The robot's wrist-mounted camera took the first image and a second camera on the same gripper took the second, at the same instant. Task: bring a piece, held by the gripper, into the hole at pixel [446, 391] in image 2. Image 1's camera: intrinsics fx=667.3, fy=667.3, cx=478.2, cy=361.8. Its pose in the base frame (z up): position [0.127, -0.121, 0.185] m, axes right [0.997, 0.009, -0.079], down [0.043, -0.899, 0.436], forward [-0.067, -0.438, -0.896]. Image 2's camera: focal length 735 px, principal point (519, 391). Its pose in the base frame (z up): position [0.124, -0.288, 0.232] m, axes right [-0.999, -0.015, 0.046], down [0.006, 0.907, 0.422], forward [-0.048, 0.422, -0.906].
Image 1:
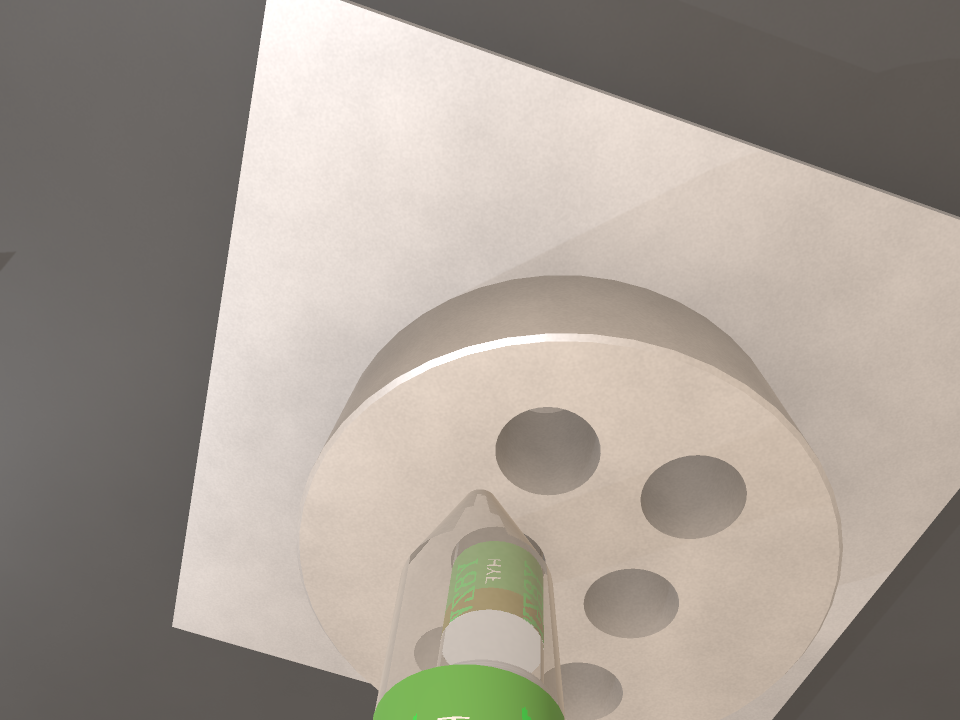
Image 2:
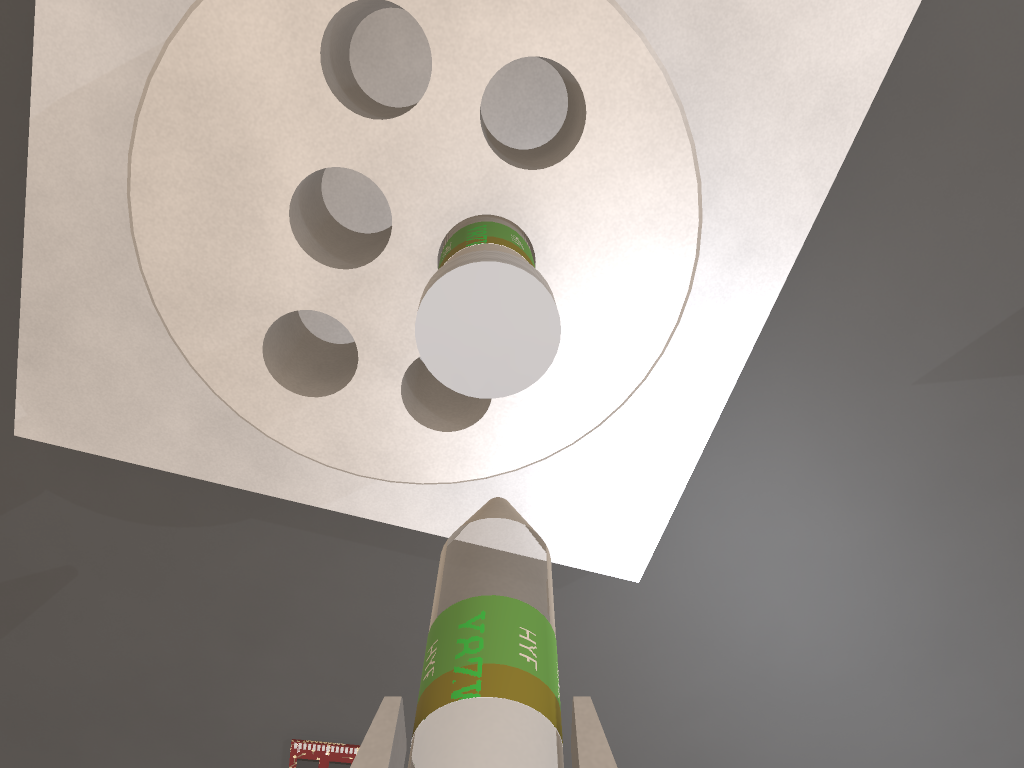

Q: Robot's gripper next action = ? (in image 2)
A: Tilt the piece's back end 3° right, pivoting on its tip. Move the piece 13.2 mm left and 12.0 mm to the near side. Then push it straight in.
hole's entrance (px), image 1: (547, 452)
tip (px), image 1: (480, 502)
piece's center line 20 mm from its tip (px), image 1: (476, 588)
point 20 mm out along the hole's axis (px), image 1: (548, 508)
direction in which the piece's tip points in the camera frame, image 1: [0.03, -0.44, 0.90]
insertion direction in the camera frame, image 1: [0.08, -0.44, 0.90]
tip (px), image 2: (498, 507)
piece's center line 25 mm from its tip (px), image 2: (494, 579)
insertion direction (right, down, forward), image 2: [-0.05, -0.42, 0.91]
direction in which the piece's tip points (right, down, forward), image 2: [0.00, -0.42, 0.91]
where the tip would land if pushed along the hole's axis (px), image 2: (495, 433)
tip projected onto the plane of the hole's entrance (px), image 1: (492, 402)

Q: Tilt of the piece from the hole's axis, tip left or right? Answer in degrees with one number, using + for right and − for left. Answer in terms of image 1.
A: -3
